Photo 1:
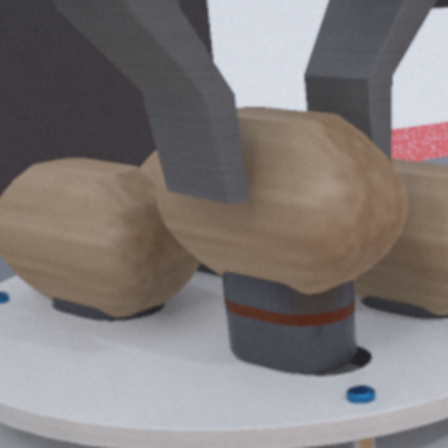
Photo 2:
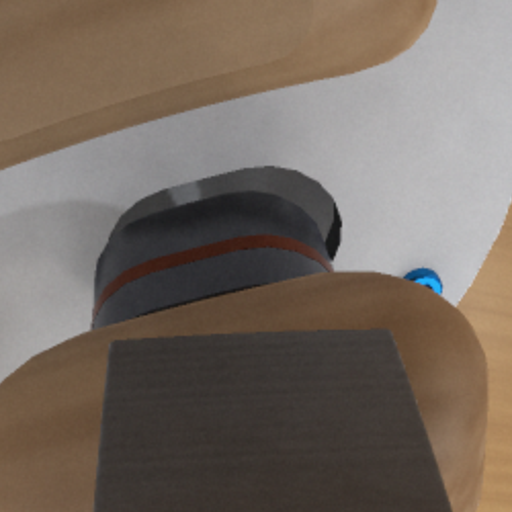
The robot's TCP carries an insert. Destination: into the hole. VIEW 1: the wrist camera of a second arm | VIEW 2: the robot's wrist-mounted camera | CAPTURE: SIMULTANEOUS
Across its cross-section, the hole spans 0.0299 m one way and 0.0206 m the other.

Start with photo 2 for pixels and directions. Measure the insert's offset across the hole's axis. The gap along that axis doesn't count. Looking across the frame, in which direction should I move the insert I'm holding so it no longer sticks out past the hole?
To the right.
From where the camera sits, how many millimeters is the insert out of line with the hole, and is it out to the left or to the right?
2.2 mm, to the left
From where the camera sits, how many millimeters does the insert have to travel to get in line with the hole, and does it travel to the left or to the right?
2.2 mm, to the right
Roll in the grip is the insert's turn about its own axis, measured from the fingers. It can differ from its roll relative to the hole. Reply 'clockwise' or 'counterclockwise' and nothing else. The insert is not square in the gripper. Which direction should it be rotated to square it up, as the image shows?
clockwise
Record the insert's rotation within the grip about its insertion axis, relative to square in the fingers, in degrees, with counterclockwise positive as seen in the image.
+13°
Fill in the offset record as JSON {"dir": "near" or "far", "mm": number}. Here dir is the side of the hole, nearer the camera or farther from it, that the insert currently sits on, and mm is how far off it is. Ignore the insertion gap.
{"dir": "far", "mm": 2.2}
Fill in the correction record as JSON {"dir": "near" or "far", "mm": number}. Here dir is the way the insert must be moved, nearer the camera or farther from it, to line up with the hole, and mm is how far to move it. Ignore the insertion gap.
{"dir": "near", "mm": 2.2}
